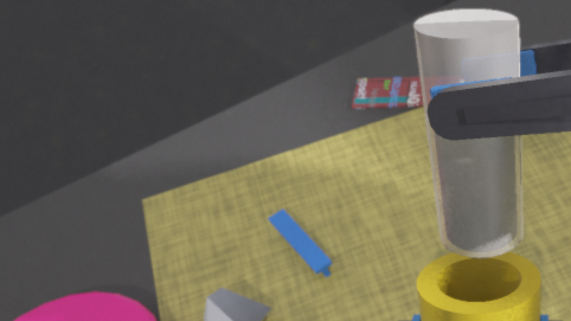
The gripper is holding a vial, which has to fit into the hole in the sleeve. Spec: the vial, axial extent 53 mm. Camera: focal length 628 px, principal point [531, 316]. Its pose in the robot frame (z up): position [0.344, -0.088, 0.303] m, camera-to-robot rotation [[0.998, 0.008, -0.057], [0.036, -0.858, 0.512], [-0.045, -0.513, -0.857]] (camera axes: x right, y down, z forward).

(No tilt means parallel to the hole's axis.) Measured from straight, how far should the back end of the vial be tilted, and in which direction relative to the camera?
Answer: 5°, away from the camera
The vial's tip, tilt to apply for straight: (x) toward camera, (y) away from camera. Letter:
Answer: x
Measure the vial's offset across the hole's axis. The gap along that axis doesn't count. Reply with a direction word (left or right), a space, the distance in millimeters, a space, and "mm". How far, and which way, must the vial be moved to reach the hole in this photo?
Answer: left 1.4 mm
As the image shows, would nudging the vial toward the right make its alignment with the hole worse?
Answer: Yes
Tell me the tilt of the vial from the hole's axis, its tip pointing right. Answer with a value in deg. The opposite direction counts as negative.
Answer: 1
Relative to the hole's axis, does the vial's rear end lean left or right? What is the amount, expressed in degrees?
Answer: Left, 1°
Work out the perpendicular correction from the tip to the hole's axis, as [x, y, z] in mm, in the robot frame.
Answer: [-1.0, -2.3, 1.0]
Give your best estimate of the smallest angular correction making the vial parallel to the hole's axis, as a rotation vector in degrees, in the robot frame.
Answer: [-5, 0, 0]
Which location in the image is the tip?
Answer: [482, 236]
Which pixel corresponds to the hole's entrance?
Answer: [479, 278]
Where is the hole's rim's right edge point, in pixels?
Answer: [521, 276]
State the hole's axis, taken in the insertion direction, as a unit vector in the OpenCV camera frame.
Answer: [0.00, 0.82, 0.57]
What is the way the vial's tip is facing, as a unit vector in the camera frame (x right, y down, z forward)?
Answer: [0.01, 0.77, 0.64]
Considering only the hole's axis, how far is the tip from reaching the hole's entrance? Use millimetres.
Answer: 11.4 mm
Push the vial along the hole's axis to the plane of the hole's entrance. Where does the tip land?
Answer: [484, 274]
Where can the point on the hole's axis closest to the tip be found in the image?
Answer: [477, 241]
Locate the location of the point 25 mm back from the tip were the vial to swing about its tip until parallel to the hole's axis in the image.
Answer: [477, 144]
